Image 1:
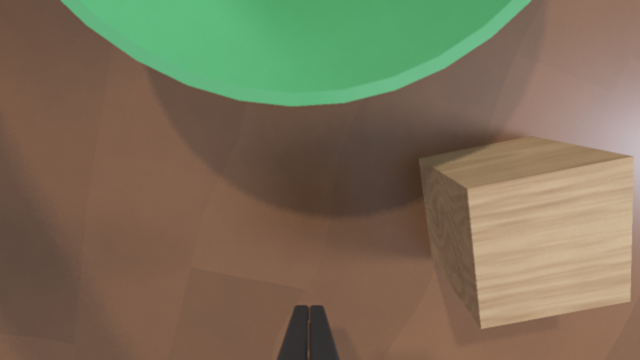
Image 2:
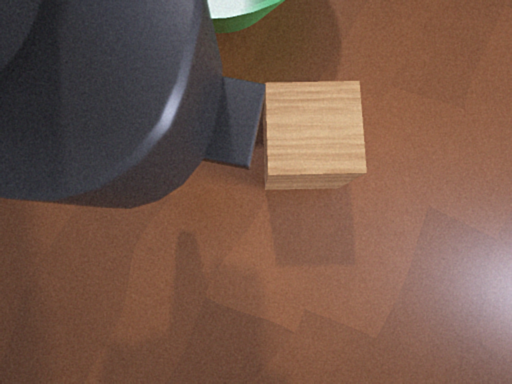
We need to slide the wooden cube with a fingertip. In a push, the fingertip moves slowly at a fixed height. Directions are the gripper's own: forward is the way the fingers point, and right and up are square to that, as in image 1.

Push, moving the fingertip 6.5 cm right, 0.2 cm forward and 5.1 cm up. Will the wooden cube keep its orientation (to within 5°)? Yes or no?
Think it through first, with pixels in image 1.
The push goes from (309, 312) to (501, 184).
In image 1, it goes mostly right.
The center of mass is at (509, 219). Projected to the push's height, it's at (535, 236).
The push's line passes above the center of mass.
Pushing right, above the center of mass, turns it clockwise.
Answer: No

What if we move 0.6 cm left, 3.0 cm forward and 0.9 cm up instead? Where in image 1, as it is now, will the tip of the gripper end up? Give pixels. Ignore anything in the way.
(297, 252)

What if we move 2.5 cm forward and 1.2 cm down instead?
(309, 300)

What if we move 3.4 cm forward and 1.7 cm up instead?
(310, 233)

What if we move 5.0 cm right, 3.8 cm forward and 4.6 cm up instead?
(424, 170)

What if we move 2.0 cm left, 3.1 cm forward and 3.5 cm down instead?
(266, 333)
